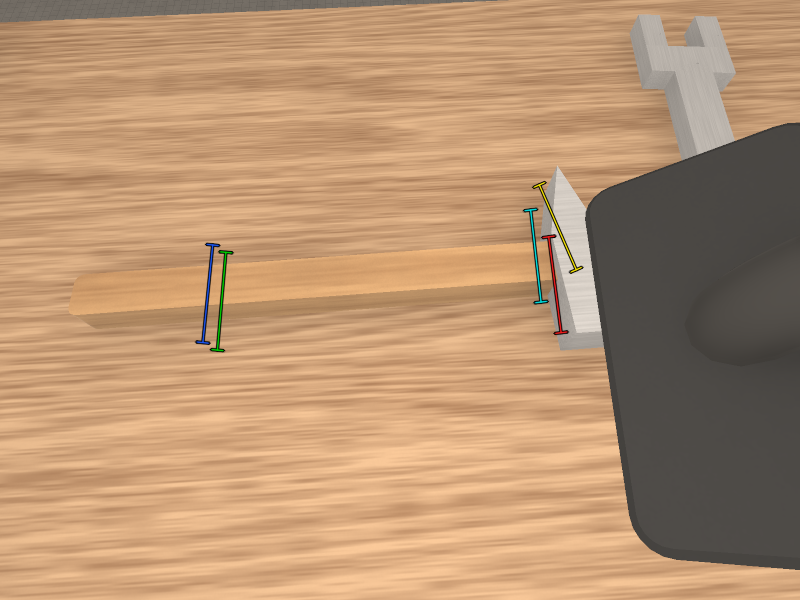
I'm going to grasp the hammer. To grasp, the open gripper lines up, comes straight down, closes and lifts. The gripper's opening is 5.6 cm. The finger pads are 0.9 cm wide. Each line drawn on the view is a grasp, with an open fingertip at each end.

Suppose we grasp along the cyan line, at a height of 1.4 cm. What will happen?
It's held firmly, and lifts cleanly.
